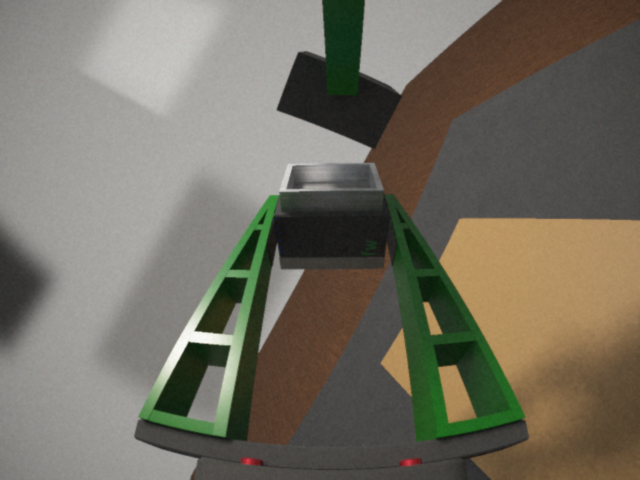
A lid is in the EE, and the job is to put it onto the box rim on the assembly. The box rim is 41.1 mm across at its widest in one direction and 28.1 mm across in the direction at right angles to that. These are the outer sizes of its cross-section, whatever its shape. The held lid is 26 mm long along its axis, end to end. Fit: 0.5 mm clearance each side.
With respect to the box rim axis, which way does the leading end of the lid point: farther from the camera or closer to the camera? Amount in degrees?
farther, 1°

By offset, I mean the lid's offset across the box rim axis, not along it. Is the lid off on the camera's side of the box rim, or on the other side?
the other side

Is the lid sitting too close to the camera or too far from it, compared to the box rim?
Too far

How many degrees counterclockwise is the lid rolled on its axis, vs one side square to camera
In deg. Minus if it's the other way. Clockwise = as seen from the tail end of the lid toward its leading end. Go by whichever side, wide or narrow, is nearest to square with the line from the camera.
3

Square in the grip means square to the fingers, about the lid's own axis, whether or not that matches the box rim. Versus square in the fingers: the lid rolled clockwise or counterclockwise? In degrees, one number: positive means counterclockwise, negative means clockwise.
0

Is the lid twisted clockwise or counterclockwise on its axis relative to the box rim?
clockwise

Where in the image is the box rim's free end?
[331, 175]

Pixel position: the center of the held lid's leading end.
[327, 120]

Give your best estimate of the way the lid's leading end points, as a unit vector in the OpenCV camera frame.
[-0.37, 0.72, 0.59]

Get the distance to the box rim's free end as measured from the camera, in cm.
12.7 cm

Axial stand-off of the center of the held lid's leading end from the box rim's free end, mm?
19.4 mm

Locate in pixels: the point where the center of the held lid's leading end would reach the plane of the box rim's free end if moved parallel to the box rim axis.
[328, 158]

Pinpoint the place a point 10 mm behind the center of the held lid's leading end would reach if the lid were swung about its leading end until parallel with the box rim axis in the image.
[327, 99]

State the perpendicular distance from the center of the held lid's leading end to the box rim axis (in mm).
20.2 mm
